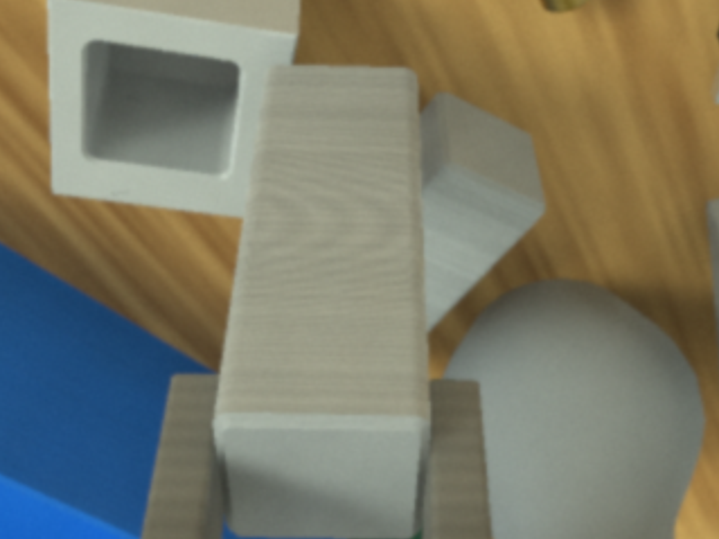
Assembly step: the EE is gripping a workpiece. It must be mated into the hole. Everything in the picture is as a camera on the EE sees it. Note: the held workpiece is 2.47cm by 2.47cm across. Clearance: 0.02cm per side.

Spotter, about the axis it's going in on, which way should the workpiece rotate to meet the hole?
Clockwise
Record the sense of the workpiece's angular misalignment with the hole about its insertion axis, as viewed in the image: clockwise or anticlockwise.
anticlockwise
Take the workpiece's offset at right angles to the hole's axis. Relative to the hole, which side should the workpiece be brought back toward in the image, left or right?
Left
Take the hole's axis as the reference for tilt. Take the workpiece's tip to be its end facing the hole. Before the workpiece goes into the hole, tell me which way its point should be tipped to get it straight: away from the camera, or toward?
Toward
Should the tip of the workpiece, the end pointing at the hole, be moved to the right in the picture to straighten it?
No
